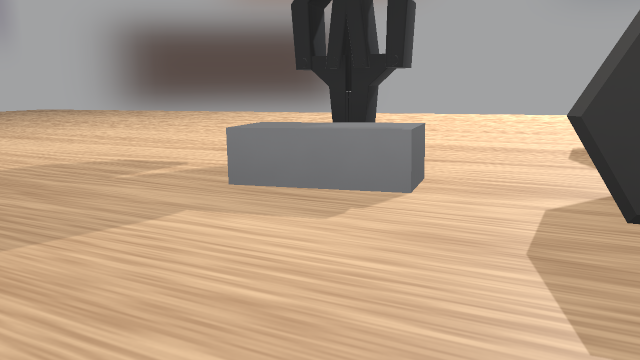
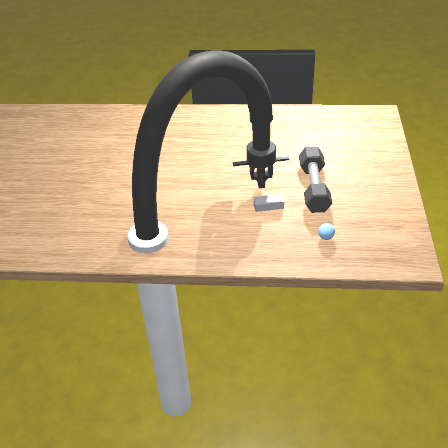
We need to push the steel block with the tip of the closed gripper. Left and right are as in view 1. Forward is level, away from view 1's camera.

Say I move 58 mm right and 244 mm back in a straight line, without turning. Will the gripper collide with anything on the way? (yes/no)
yes
